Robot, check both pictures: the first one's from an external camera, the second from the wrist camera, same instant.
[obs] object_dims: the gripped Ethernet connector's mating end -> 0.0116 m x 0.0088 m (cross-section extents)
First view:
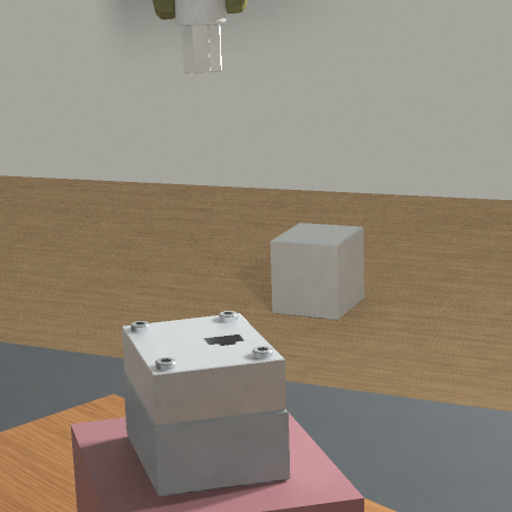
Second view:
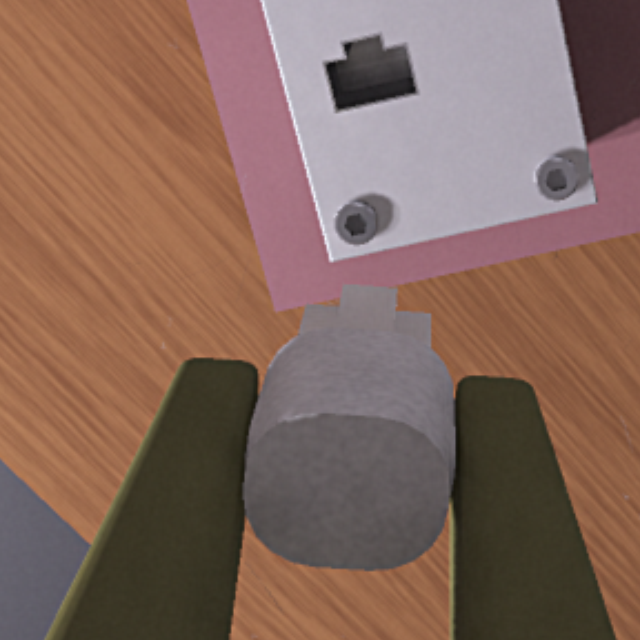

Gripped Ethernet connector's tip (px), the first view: (203, 71)
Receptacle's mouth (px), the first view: (224, 339)
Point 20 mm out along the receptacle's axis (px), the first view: (221, 281)
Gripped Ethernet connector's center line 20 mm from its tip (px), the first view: (200, 7)
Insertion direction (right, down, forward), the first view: [0.07, 0.96, 0.26]
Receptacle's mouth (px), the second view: (370, 77)
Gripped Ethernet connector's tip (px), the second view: (366, 341)
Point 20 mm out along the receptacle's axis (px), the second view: (364, 102)
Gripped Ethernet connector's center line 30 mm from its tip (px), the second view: (349, 476)
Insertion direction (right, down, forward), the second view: [-0.02, -0.34, 0.94]
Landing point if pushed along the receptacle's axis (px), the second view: (391, 148)
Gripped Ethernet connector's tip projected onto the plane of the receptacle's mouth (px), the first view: (213, 329)
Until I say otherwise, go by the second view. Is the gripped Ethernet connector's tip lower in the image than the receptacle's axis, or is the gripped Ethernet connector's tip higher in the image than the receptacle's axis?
Lower
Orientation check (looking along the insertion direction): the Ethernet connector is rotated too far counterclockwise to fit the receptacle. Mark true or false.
False
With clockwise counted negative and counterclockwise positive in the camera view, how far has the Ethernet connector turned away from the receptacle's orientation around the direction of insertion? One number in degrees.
-18°
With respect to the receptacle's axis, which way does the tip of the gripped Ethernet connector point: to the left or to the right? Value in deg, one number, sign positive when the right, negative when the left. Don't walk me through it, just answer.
0
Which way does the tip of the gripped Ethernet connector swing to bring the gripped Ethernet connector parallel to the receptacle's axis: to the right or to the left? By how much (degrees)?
0 deg
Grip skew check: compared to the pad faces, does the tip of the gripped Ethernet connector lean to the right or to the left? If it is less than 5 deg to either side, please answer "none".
none
